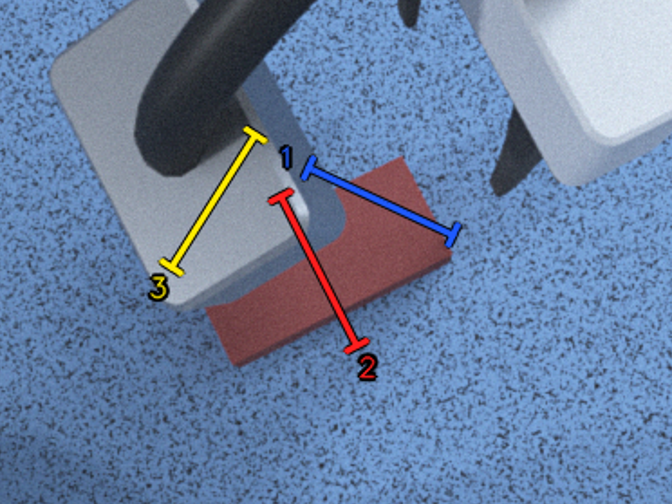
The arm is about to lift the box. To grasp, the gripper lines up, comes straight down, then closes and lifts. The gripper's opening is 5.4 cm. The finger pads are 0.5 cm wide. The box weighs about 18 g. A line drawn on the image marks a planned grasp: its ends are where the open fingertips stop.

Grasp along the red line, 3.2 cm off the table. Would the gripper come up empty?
Yes.
